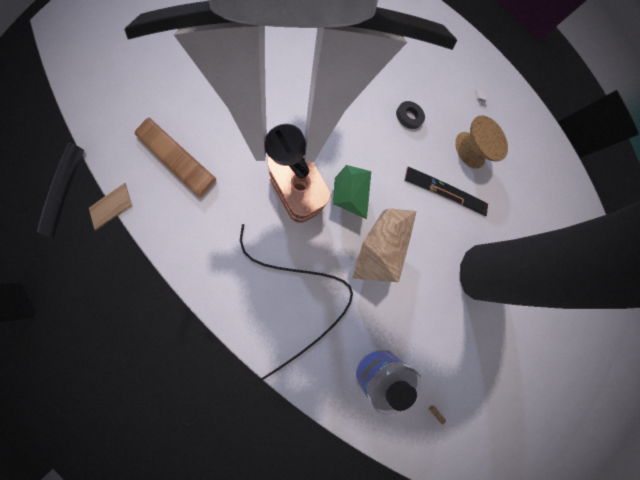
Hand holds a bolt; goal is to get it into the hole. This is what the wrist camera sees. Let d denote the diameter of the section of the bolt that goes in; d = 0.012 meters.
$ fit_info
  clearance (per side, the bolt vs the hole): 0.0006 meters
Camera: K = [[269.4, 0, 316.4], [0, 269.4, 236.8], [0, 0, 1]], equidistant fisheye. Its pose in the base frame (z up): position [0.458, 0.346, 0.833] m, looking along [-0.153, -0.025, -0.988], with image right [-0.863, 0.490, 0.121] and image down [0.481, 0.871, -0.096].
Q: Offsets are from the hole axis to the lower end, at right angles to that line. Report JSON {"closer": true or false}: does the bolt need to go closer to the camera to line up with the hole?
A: {"closer": true}
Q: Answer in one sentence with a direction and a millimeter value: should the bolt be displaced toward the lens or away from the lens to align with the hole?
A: It should be displaced 4 mm toward the lens.
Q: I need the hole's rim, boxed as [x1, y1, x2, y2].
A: [293, 175, 308, 189]
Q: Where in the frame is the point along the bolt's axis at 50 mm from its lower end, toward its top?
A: (289, 151)
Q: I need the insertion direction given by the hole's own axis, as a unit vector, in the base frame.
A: [0.00, 0.00, -1.00]
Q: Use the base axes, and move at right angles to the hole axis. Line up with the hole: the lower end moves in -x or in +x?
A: +x
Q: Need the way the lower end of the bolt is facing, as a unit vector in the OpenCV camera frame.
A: [0.10, 0.00, 1.00]
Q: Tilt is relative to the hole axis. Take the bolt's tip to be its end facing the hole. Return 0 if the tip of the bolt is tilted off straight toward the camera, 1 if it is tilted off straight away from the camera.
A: 1
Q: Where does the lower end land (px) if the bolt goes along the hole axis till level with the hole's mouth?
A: (300, 177)
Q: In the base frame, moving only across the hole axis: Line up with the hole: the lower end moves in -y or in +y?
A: +y
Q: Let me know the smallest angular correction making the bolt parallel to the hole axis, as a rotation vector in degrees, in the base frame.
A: [-2, -13, 0]
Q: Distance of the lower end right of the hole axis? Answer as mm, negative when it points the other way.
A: -1
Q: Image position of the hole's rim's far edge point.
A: (302, 175)
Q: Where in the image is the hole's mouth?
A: (300, 182)
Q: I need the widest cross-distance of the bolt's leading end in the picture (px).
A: 15 px
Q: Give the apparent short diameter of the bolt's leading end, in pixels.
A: 14 px
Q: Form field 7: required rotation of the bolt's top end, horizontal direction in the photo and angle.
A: Right, 11°
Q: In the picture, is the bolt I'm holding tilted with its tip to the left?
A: No
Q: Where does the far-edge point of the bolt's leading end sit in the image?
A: (303, 164)
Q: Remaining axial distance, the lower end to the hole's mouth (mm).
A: Hard to tell at this size: roughly 3 to 27 mm. A closer look would settle it.
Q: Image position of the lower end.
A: (302, 171)
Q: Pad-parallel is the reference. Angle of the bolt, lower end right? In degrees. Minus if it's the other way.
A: 13
